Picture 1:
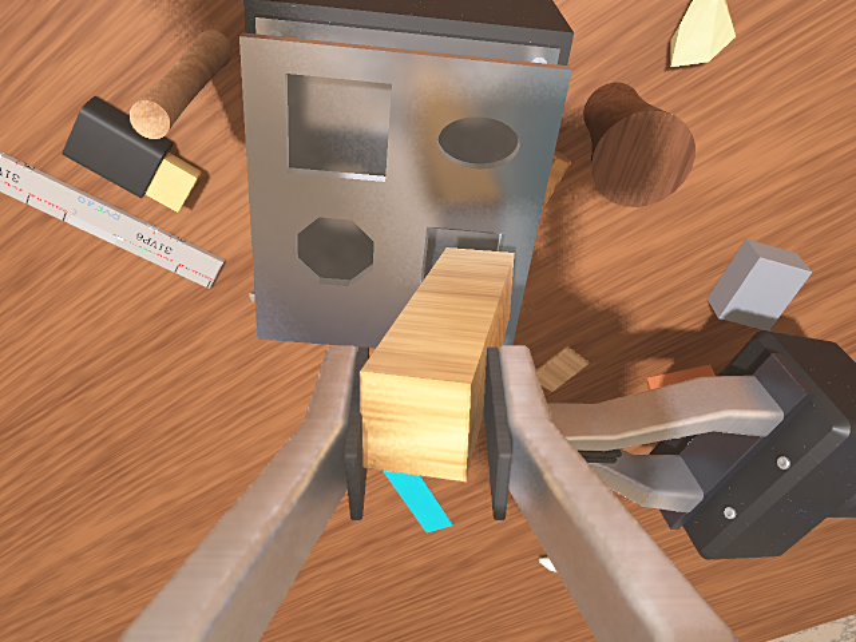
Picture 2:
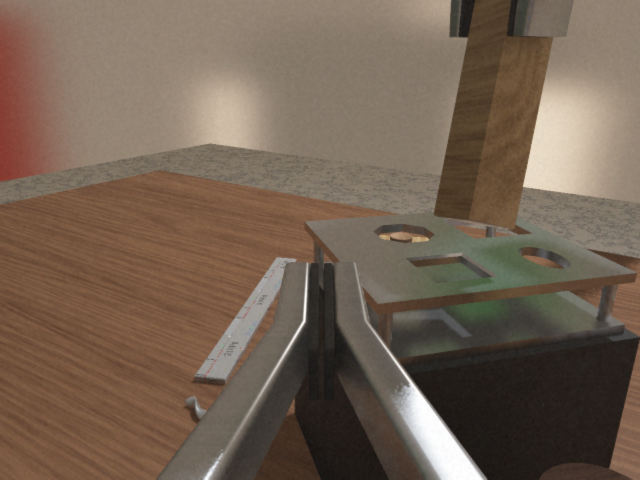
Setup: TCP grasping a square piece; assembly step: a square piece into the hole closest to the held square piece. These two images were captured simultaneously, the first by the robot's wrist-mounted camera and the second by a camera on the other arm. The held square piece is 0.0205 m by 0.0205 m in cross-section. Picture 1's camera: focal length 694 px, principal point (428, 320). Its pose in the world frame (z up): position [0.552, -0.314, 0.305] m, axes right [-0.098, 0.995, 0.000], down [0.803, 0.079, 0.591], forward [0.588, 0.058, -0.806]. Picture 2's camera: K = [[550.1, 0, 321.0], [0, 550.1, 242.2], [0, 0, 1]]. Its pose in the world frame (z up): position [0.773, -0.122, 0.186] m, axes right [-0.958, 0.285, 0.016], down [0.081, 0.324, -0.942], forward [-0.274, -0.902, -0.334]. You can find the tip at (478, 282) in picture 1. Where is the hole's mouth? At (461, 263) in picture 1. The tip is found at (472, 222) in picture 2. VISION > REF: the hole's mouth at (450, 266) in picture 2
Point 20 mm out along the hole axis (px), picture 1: (463, 297)
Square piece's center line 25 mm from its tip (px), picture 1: (466, 309)
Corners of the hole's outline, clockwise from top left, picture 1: (429, 229), (501, 235), (490, 295), (422, 290)
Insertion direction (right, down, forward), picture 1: [0.00, -0.59, 0.81]
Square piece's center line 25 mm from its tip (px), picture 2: (486, 154)
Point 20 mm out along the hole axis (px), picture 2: (455, 216)
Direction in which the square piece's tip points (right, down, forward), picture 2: [-0.18, 0.98, 0.05]
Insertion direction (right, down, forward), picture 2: [-0.02, 0.94, 0.33]
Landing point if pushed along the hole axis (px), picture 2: (467, 269)
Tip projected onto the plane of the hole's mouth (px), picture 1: (475, 251)
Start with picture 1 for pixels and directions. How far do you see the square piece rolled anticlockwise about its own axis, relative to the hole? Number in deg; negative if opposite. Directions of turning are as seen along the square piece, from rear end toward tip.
5.6
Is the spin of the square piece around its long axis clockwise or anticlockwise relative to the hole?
Anticlockwise
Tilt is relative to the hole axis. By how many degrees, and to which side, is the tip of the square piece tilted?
9.7° to the right
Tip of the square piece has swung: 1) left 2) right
2
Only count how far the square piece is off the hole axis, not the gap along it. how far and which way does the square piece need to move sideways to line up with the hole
5 mm left
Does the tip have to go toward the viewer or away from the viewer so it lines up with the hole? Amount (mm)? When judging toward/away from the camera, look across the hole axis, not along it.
4 mm away
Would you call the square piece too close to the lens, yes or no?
Yes
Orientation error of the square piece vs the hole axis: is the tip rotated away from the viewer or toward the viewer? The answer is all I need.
Away
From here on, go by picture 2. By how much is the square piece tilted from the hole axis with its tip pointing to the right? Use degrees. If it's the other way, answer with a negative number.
-4.9
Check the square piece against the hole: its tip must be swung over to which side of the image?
Right
